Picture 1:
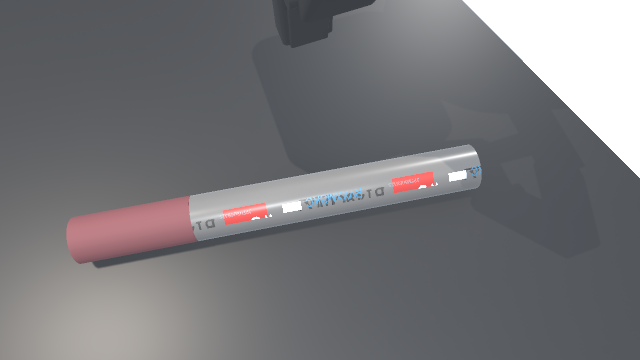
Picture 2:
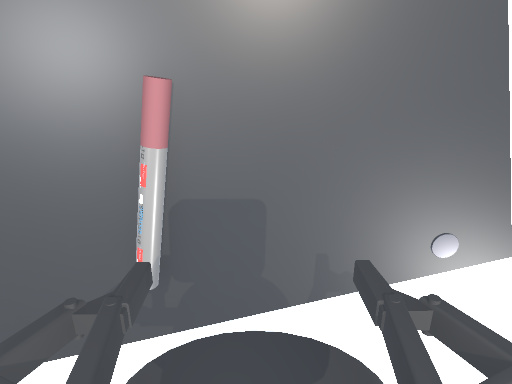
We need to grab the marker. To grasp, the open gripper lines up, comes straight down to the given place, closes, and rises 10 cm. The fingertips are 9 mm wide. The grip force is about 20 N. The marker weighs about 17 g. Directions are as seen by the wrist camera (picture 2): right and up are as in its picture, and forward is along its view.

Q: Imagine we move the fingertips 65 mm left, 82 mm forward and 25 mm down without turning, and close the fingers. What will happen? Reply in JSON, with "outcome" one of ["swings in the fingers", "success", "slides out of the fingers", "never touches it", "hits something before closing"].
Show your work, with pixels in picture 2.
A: Open fingertips: (96, 280) and (229, 279)
Their height above the table: 7 mm
Way in: clear.
The fingers overlap it by 9 mm from their tips.
Width at the pads: 15 mm
Once gripped, the pads press on it head-on.
Weight: about 17 g
Center of mass: (151, 190), 68 mm horizontally from the middle of where it's gripped
The pads can hold that.
Answer: {"outcome": "success"}
